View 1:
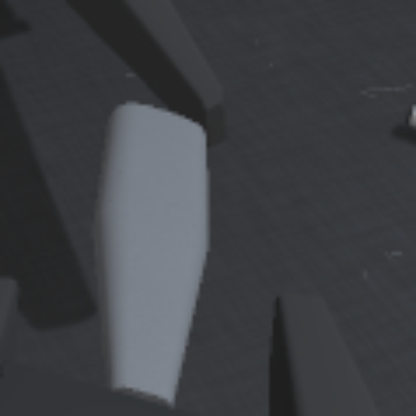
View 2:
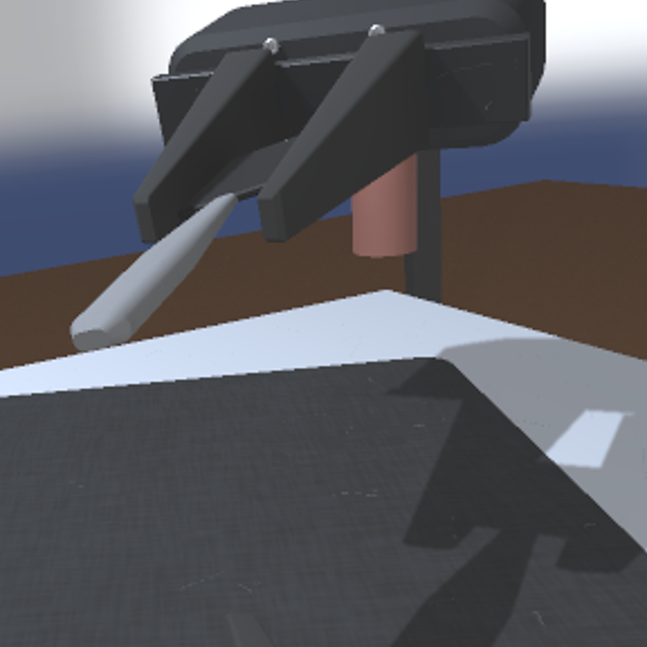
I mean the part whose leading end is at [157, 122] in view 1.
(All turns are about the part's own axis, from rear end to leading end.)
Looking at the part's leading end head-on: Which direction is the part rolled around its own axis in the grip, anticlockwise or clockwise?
Anticlockwise
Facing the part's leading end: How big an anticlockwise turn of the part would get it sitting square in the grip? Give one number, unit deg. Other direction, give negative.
-15
